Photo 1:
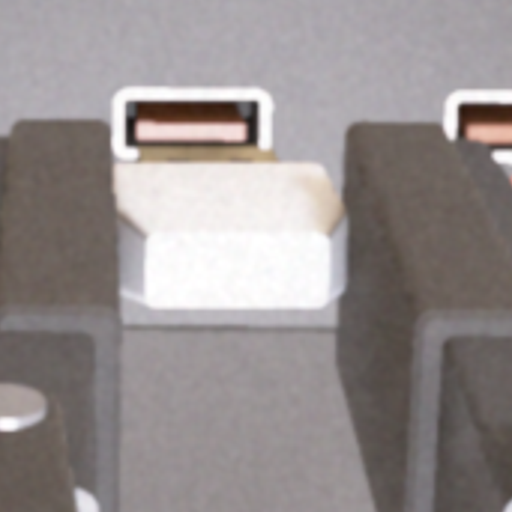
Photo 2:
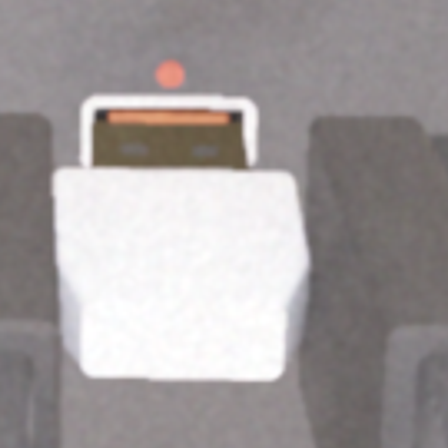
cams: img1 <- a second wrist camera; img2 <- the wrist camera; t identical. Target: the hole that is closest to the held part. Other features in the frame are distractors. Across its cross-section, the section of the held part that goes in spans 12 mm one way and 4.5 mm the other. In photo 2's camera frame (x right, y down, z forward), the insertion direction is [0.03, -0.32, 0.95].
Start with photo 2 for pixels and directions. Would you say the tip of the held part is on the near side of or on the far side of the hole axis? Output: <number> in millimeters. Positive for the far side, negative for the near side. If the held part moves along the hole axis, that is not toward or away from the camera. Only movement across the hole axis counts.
-2

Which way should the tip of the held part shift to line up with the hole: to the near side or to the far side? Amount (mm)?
far side, 2 mm

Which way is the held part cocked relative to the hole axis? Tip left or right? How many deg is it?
right, 1 degree

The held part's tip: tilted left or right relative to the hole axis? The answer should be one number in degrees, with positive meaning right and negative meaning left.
1

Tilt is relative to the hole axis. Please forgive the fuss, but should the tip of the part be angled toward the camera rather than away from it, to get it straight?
No

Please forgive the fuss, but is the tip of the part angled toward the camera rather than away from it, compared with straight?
Yes
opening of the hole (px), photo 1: [192, 124]
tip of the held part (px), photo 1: [204, 172]
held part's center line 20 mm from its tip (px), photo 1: [223, 230]
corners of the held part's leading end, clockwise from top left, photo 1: [135, 146], [274, 147], [273, 197], [134, 197]
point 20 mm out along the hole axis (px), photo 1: [206, 188]
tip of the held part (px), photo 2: [166, 147]
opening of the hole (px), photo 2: [168, 135]
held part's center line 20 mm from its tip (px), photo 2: [175, 261]
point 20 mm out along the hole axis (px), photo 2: [181, 228]
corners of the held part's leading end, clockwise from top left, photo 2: [89, 119], [244, 122], [242, 175], [88, 172]
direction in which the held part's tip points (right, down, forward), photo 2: [0.05, -0.37, 0.93]
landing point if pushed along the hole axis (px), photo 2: [161, 111]
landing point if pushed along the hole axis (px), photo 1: [198, 146]
